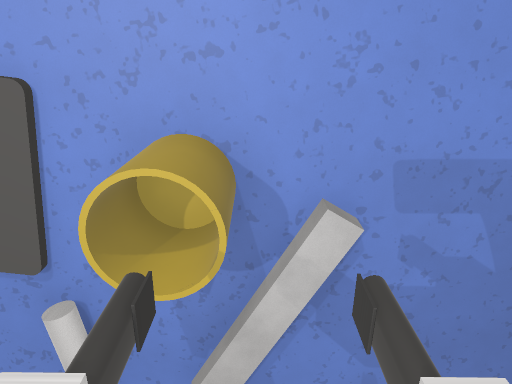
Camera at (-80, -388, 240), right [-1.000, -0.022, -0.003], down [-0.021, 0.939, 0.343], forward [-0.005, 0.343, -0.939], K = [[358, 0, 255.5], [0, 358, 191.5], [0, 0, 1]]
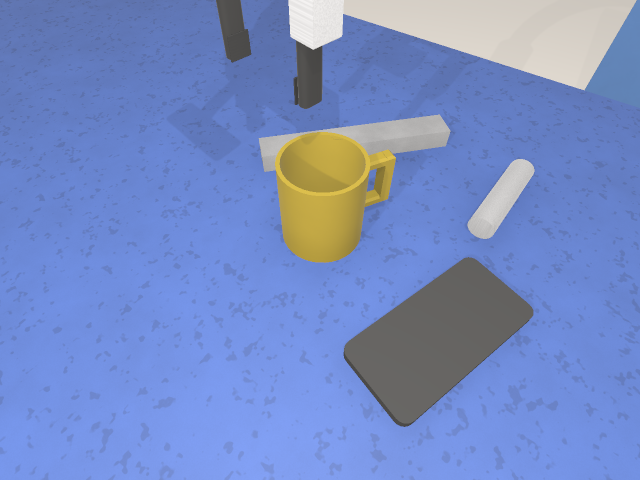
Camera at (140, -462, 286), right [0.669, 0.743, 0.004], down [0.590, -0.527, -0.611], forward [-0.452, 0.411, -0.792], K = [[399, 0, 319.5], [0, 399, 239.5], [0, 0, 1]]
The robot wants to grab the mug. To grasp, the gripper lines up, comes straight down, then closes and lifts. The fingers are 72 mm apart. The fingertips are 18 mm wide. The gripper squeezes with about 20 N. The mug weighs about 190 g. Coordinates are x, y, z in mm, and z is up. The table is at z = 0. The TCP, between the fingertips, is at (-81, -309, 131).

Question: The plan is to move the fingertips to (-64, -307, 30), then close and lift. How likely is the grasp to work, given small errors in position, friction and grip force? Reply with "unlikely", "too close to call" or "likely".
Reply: likely

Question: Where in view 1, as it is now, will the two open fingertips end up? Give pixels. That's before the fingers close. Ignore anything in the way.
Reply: (171, 196) and (286, 198)
